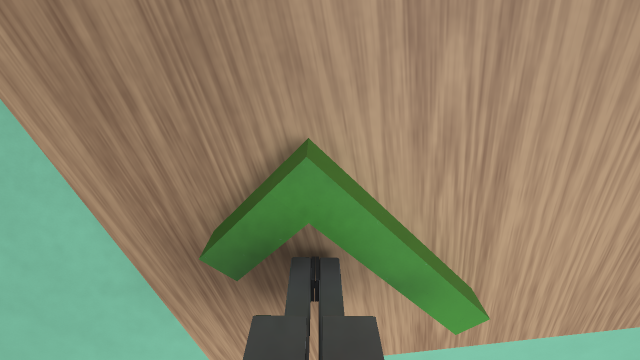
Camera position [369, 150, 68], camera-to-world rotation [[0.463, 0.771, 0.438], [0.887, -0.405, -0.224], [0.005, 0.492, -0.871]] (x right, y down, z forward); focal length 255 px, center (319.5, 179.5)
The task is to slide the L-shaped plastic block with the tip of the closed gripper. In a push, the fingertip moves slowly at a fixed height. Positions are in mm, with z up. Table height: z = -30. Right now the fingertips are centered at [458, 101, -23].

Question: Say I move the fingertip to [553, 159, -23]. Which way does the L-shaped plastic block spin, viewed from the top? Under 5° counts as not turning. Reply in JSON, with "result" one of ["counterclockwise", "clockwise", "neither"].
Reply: {"result": "neither"}
